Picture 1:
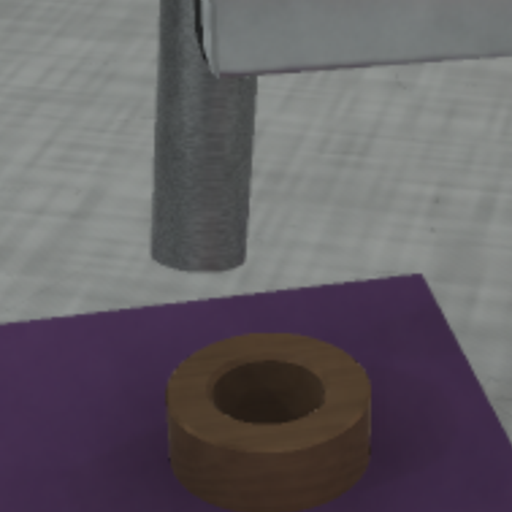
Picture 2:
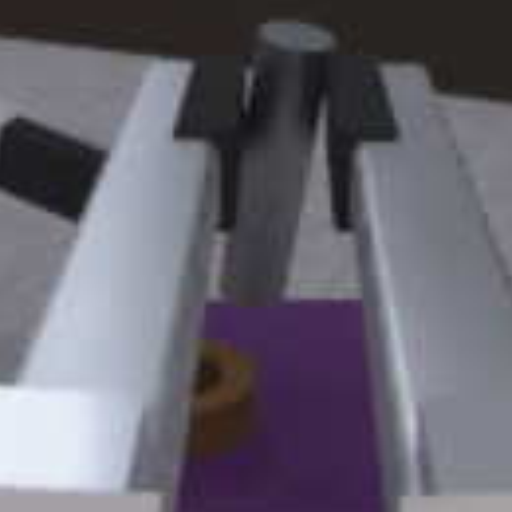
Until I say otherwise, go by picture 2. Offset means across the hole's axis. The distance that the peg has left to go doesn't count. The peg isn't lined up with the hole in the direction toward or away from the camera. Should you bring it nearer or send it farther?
Nearer
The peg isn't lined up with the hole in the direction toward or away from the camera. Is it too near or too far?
Too far
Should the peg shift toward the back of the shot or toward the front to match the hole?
Toward the front
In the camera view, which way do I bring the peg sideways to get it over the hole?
To the left
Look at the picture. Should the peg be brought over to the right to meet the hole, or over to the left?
left
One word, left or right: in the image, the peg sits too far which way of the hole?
right
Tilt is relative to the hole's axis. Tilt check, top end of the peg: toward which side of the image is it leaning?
Right
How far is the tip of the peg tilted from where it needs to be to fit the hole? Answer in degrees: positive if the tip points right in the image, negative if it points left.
-8.3°
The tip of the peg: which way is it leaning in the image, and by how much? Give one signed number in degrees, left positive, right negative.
8.3°
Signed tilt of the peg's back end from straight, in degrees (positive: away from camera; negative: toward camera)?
-7.4°
